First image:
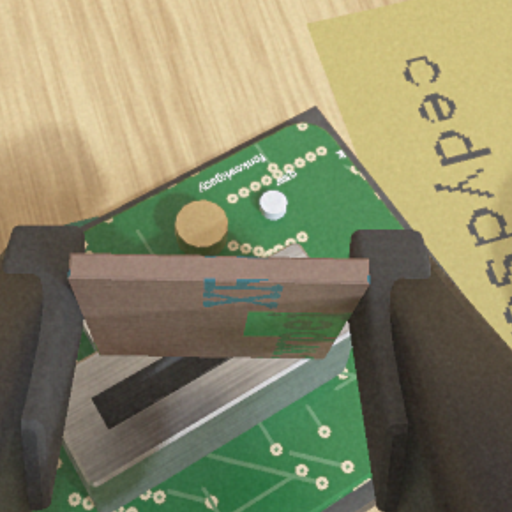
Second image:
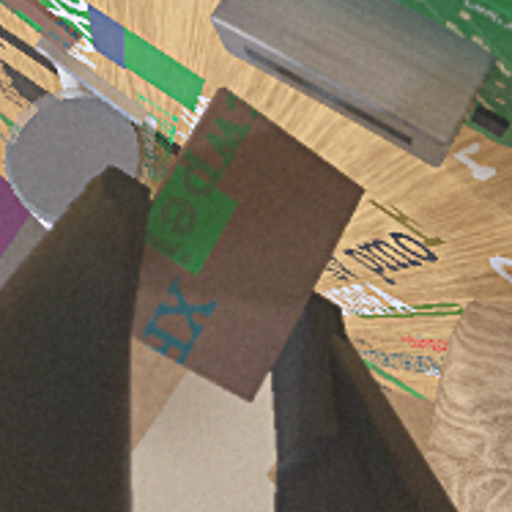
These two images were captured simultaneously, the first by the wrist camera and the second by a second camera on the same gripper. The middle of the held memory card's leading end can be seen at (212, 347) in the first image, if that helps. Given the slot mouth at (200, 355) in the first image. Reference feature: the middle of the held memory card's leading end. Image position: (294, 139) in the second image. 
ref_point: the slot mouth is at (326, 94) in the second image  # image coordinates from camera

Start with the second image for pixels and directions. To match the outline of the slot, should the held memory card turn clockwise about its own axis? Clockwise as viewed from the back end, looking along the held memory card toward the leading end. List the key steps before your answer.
Across its leading end, its midline runs from (221, 86) to (362, 189)
Matched to the slot, that would run from (213, 101) to (378, 180)
So it's rolled about 32° clockwise
Answer: No
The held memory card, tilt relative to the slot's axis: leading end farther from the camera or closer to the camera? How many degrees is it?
Farther, 9°
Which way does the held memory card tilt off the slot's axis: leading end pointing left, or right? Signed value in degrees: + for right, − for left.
-2
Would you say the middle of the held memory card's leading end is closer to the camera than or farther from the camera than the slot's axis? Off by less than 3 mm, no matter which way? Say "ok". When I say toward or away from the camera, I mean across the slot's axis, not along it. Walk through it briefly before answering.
The second image: leading end at (294, 139), slot at (326, 94)
The first image: leading end at (212, 347), slot at (200, 355)
Let g be the gap along the axis, d the offset away from the second image's camera, and s the offset to the right in the second image
s ≈ -0.5 mm
In the second image it looks 7.1 mm out along the axis: 0.97 g + 0.23 d = 7.1
In the first image it looks 0.8 mm out along the axis: 0.35 g + 0.89 d - 0.3 s = 0.8
Solving: g = 7.9 mm, d = -2.4 mm
Answer: ok
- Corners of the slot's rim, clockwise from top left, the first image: (90, 398), (286, 286), (306, 315), (108, 430)
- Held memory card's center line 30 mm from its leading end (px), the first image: (219, 274)
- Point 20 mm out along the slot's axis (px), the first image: (199, 283)
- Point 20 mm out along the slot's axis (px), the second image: (248, 222)
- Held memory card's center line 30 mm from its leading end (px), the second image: (178, 345)
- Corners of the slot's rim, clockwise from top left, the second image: (242, 44), (413, 138), (411, 146), (246, 55)
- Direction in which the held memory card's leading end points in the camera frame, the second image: [0.49, -0.84, 0.24]
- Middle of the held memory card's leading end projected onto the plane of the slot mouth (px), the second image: (325, 89)
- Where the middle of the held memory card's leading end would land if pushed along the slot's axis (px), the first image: (212, 373)
